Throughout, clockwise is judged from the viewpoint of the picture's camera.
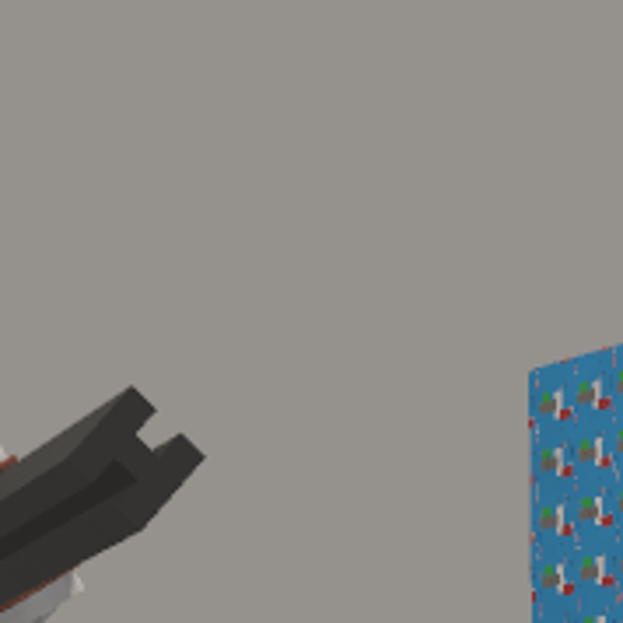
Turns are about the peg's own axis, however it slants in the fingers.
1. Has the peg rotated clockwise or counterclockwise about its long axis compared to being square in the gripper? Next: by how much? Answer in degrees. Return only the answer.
counterclockwise, 16°
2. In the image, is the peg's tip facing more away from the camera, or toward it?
toward
